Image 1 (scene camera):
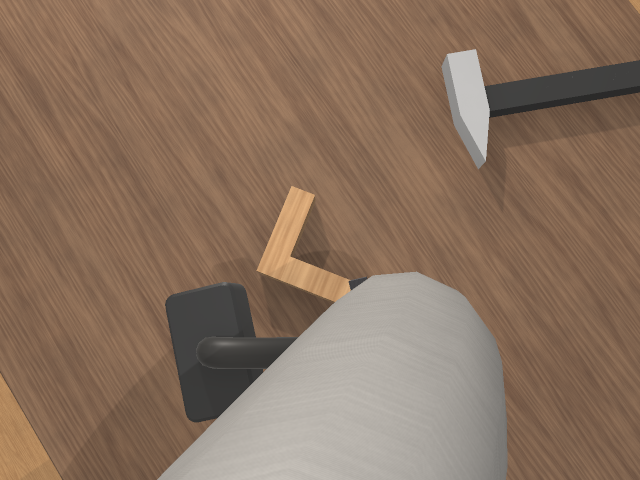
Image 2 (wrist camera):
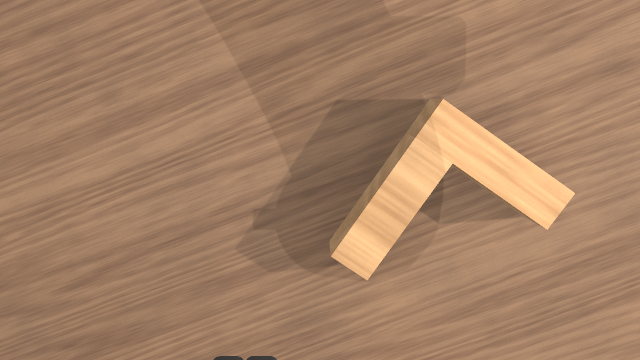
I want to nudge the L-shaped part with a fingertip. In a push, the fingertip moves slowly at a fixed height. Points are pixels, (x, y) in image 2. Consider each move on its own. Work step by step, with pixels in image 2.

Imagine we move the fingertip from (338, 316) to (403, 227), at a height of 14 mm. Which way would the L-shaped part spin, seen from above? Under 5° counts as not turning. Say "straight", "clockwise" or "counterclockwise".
Center of mass: (439, 182)
Looking along the push, its line passes 1 mm left of the center of mass.
That leaves almost no lever to turn it.
Answer: straight

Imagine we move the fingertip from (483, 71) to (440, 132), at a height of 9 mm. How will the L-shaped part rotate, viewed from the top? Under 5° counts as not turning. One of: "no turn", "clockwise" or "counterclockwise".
Center of mass: (439, 182)
Looking along the push, its line passes 15 mm right of the center of mass.
Pushing on the right turns it counterclockwise.
Answer: counterclockwise
